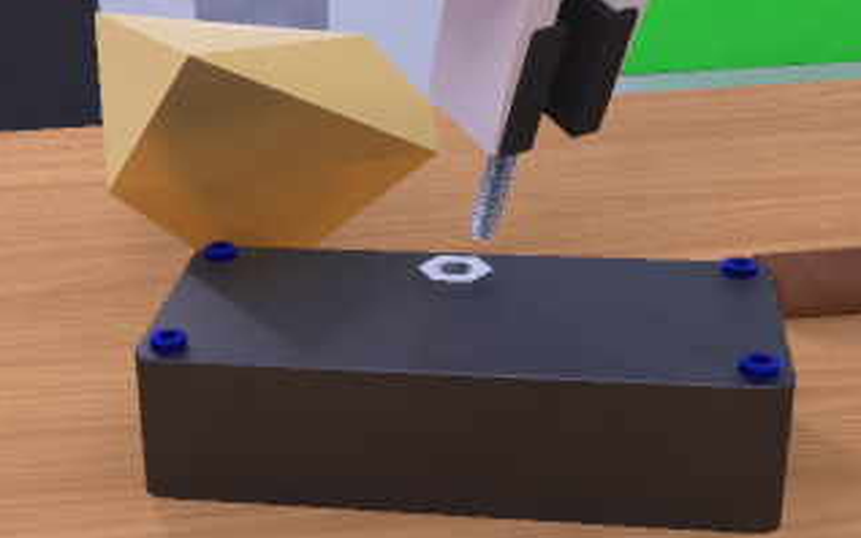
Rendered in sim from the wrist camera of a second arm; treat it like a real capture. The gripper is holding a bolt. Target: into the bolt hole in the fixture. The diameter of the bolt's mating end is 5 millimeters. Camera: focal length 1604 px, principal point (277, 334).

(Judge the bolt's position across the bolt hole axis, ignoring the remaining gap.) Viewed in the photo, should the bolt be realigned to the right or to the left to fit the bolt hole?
Left
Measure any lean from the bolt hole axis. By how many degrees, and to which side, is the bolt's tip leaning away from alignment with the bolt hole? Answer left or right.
12 degrees, left
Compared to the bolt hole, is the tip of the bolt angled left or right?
Left.
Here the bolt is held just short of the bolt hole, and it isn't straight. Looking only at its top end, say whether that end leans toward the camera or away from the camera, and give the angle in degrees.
Toward the camera, 17°
